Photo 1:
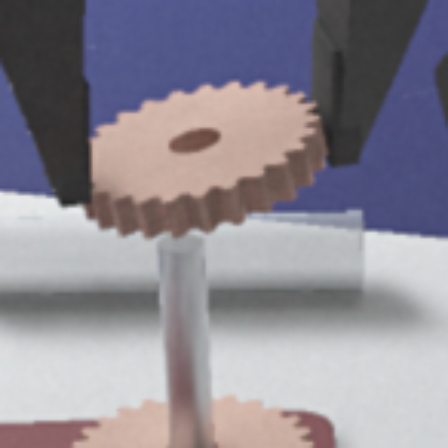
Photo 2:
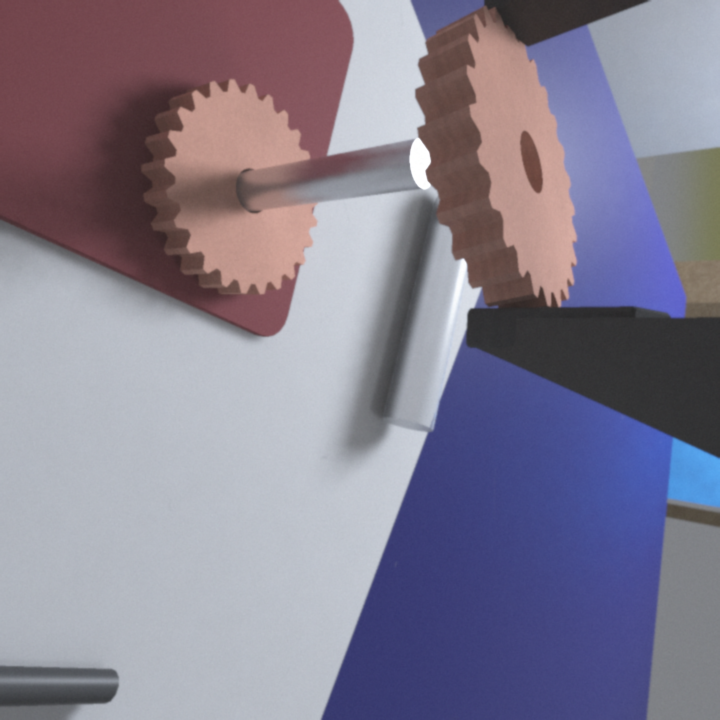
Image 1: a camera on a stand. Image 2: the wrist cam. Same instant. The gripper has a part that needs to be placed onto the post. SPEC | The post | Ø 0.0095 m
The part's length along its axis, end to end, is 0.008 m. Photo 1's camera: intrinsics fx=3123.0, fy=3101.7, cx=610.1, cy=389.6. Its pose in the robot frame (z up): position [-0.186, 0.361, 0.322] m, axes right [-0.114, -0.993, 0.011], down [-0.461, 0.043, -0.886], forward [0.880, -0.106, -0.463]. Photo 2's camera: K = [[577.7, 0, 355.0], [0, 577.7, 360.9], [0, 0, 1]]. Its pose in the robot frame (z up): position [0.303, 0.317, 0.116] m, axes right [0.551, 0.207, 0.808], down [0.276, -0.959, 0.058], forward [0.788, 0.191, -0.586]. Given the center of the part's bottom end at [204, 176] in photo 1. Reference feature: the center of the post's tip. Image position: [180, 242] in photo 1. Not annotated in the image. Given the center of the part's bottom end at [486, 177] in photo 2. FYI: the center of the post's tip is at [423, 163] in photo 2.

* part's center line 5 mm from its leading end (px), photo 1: [198, 154]
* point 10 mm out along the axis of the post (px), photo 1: [177, 197]
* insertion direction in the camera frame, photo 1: [-0.01, 0.89, 0.46]
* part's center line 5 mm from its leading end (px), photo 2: [514, 168]
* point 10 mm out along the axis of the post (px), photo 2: [470, 155]
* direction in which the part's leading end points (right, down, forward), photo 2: [-0.81, 0.13, 0.58]
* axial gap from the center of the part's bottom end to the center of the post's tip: 14.5 mm
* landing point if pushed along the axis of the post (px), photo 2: [416, 187]
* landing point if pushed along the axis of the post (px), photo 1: [208, 242]
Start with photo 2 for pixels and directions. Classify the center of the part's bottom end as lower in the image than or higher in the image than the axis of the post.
lower
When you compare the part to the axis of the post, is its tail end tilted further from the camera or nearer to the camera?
further
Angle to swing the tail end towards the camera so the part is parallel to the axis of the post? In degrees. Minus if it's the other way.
+3.9
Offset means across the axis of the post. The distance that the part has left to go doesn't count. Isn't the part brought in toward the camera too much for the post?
Yes
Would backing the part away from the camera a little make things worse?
No
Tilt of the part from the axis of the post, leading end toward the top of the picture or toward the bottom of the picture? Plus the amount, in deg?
down, 10.4°
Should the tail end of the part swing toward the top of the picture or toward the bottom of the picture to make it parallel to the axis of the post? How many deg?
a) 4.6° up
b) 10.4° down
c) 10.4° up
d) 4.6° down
b
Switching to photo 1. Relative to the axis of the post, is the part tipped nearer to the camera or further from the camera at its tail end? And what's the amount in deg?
nearer, 2.5°
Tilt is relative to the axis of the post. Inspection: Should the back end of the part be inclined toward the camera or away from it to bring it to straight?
The back end should be inclined 2.5° away from the camera.
